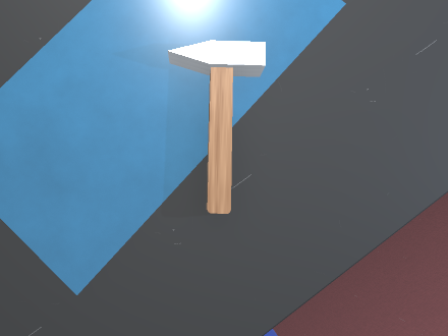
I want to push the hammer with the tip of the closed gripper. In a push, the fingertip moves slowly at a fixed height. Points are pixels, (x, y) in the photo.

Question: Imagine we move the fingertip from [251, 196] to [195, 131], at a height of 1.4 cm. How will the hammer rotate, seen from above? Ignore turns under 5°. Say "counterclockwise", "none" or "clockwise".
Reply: clockwise
